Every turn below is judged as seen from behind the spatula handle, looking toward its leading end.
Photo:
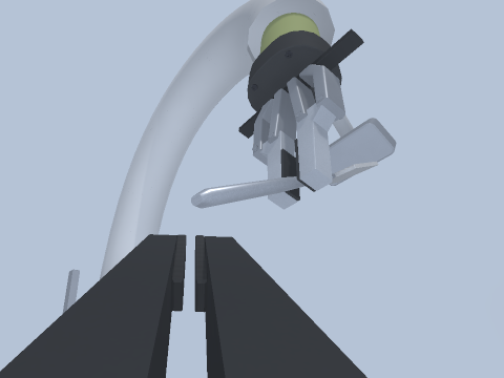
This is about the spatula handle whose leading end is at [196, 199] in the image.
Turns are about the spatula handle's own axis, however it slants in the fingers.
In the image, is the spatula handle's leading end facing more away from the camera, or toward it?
Toward
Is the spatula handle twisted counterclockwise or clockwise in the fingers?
Counterclockwise
